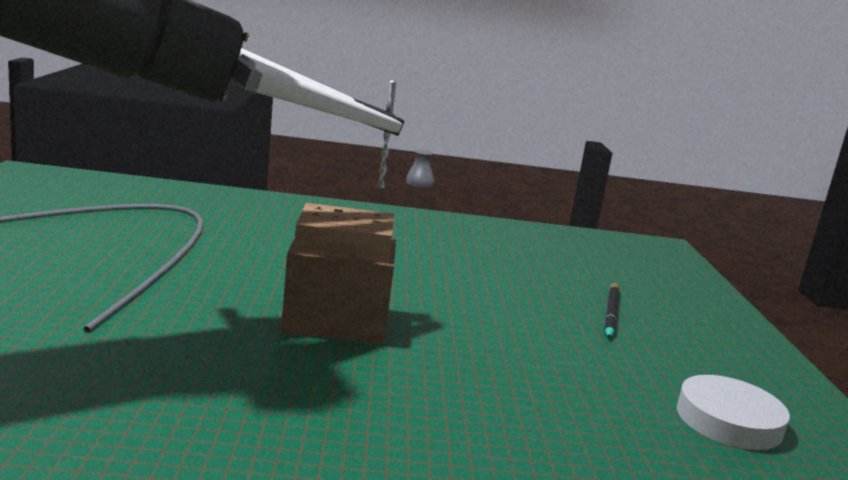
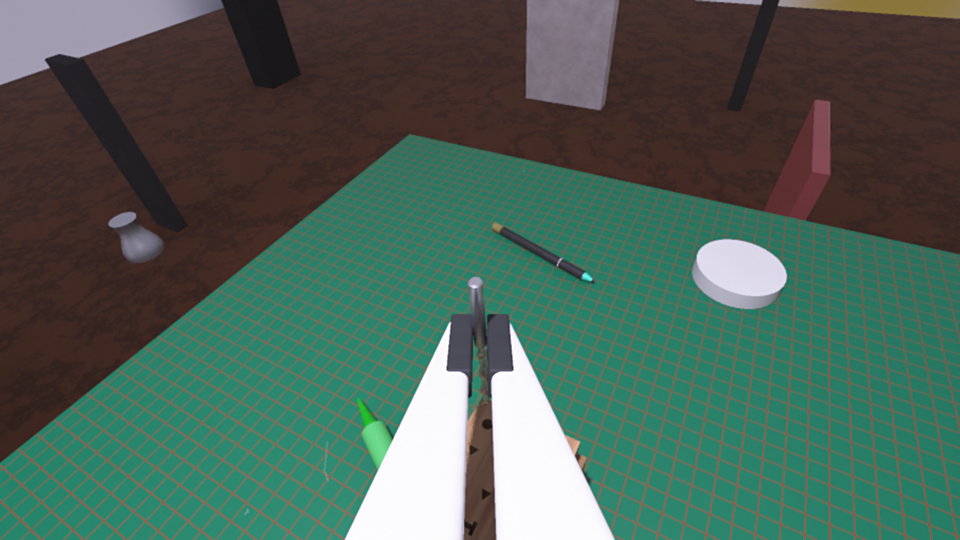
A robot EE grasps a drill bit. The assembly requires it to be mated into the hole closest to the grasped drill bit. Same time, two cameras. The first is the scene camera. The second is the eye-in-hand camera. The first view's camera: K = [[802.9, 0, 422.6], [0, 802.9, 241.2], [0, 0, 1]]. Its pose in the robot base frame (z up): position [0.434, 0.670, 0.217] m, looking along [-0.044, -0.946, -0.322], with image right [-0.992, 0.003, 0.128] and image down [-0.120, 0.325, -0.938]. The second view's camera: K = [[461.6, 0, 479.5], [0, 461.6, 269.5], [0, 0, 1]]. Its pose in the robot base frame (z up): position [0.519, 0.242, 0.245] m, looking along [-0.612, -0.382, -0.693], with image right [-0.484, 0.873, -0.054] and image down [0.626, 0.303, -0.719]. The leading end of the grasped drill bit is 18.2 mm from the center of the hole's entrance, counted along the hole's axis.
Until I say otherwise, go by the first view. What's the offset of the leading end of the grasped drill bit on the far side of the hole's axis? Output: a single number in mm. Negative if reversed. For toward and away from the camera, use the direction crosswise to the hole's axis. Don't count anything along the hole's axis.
-0.1
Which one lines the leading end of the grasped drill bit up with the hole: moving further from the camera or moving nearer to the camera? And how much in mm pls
0.1 mm further
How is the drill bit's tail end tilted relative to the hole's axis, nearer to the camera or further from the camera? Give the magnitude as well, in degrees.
0°
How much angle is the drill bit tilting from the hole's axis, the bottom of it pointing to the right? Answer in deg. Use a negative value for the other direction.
0
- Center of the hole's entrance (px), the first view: [377, 215]
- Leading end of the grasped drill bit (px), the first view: [380, 187]
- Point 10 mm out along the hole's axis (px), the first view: [379, 200]
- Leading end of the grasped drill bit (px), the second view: [485, 401]
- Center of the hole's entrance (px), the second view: [487, 424]
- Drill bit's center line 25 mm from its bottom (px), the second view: [482, 363]
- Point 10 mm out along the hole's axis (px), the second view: [486, 411]
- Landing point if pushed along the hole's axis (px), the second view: [487, 424]
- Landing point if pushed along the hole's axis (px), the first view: [377, 215]
